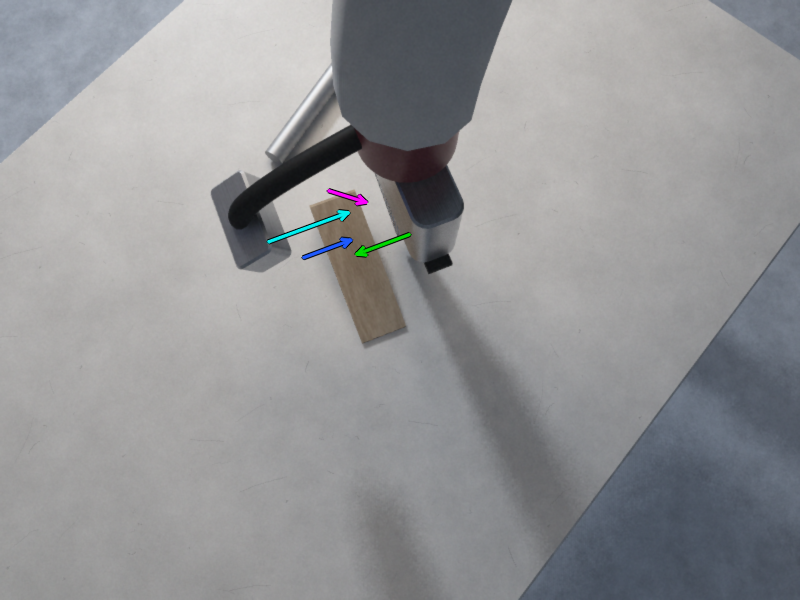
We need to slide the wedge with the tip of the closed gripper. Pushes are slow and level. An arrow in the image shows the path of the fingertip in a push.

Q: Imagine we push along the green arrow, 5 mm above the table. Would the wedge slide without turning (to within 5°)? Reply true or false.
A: true
